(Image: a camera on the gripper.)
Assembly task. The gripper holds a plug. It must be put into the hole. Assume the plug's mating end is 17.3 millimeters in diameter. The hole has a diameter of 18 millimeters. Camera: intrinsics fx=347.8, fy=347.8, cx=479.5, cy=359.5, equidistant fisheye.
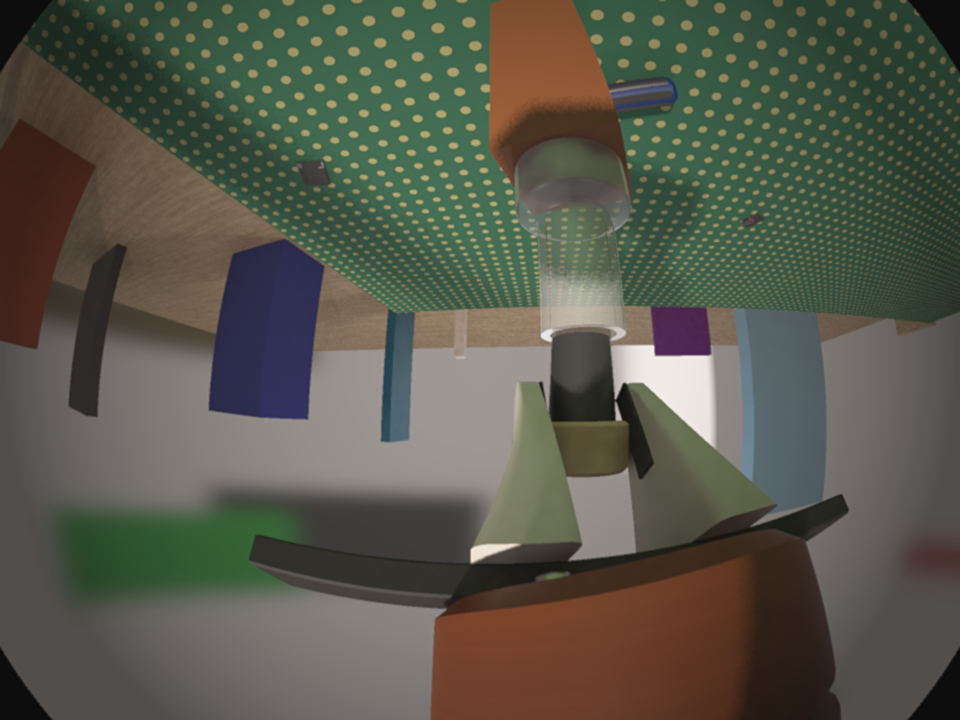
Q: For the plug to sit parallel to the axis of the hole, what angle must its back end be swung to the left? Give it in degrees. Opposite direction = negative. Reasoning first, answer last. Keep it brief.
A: Tip at (580,338)
30 mm back along its center line: (581,454)
If it were straight, that would be at (581,454)
The difference has a component of 0.0 px to the right
At about 3.86 px/mm, that's 0.0 / 3.86 = 0.0 mm
Its back end leans asin(0.0 / 30) = 0° that way
Answer: 0

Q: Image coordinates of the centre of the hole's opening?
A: (583,335)

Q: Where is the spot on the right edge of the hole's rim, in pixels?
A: (616,334)

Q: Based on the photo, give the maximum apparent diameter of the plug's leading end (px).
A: 58 px

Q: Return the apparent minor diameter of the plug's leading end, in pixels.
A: 13 px

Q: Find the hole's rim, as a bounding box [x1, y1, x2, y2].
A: [550, 326, 616, 342]

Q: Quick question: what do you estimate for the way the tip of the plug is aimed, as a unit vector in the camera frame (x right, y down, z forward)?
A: [0.02, -0.99, 0.16]

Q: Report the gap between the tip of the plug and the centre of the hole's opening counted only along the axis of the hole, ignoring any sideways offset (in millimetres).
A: 1.1 mm

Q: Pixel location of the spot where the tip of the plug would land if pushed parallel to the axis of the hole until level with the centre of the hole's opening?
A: (580,334)
